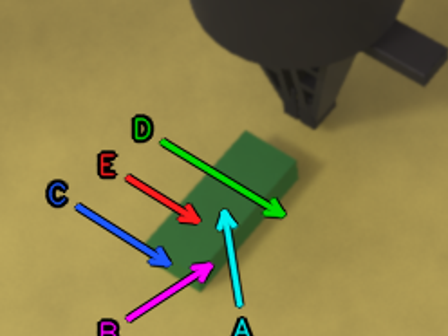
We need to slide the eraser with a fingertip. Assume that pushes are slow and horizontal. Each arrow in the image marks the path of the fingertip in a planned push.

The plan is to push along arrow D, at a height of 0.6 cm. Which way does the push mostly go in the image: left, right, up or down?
right

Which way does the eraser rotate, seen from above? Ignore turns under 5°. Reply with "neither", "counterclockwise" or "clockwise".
clockwise
